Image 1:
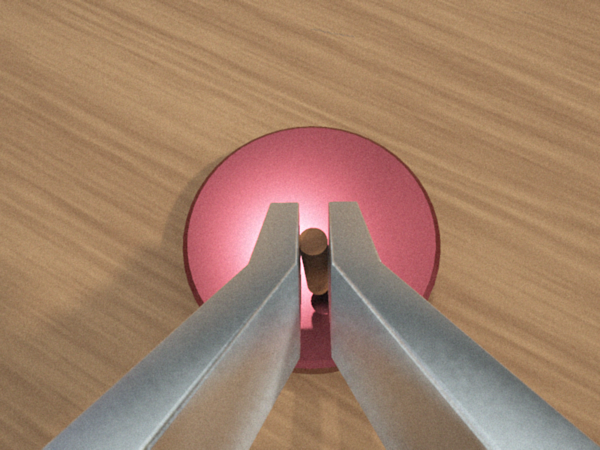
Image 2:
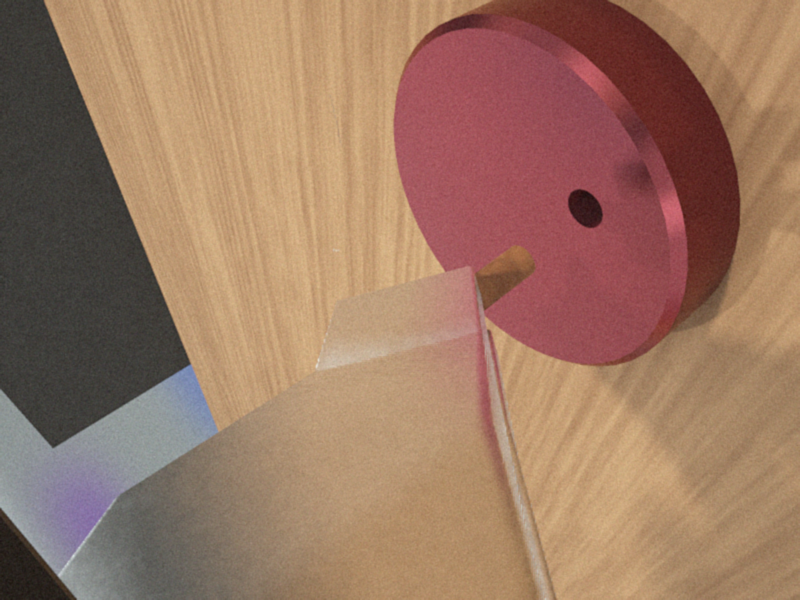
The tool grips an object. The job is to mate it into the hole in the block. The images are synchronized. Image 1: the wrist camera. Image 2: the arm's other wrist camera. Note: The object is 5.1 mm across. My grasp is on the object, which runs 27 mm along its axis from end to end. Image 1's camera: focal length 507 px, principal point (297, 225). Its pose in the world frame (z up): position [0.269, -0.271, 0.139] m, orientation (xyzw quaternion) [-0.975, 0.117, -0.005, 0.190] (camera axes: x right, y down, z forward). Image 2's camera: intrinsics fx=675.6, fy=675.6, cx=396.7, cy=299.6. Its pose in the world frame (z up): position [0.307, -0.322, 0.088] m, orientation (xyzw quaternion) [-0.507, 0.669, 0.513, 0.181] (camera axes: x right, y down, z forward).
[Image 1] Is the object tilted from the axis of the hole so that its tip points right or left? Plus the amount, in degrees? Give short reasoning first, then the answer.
Tip at (318, 283)
20 mm back along its center line: (314, 254)
If it were straight, that would be at (318, 255)
The difference has a component of 3.9 px left
At about 5.38 px/mm, that's 3.9 / 5.38 = 0.7 mm
Its rear end leans asin(0.7 / 20) = 2° that way, so its tip points right
So: Right, 2 degrees

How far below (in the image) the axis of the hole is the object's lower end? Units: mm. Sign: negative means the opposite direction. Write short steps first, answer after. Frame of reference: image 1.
Tip at (318, 283), hole at (324, 300)
Gap along the axis ≈ 14.3 mm
Pushed straight in, it lands at (318, 298)
Its miss has a component of 2.0 px up in the image
Scale that way ≈ 3.96 px/mm
Offset = 2.0 / 3.96 = 0.5 mm
So: -0.5

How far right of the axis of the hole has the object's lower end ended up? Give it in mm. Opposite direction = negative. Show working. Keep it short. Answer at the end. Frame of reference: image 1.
Tip at (318, 283), hole at (324, 300)
Gap along the axis ≈ 14.3 mm
Pushed straight in, it lands at (318, 298)
Its miss has a component of 6.1 px left
Scale that way ≈ 4.03 px/mm
Offset = 6.1 / 4.03 = 1.5 mm
So: -1.5
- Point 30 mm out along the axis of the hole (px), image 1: (326, 264)
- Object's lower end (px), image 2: (522, 259)
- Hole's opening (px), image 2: (584, 208)
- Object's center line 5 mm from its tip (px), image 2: (499, 277)
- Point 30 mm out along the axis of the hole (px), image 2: (445, 305)
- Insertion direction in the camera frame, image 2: [0.76, -0.50, 0.41]
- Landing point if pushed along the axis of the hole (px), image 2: (584, 217)
